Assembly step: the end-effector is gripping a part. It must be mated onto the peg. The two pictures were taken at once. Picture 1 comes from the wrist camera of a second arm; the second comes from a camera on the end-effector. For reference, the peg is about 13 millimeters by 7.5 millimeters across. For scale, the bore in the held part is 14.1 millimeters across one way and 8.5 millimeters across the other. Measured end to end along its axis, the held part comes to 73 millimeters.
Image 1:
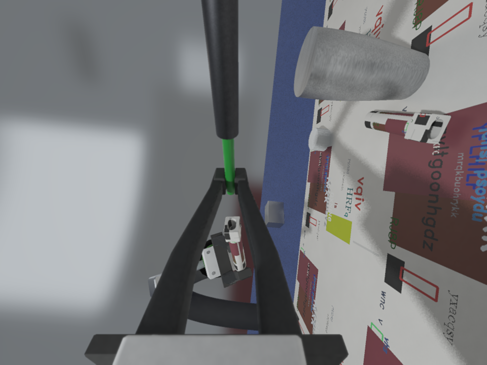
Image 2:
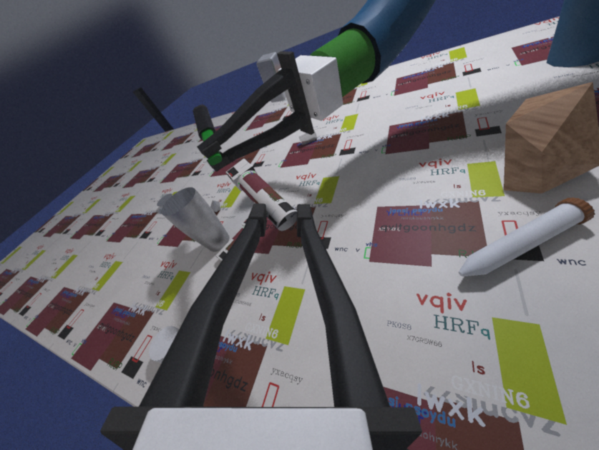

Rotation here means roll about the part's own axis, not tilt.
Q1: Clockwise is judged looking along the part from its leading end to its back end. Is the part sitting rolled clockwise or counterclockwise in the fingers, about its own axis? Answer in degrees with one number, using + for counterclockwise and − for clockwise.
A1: -20

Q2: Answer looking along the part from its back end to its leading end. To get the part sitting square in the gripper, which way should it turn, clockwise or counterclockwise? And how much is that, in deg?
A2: clockwise, 20°

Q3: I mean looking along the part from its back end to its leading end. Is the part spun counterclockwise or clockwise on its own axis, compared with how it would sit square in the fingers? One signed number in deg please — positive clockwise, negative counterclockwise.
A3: -20

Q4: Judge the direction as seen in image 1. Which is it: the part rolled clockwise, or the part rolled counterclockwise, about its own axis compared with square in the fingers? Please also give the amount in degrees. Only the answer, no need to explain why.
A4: clockwise, 20°

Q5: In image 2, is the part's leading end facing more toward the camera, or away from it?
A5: away
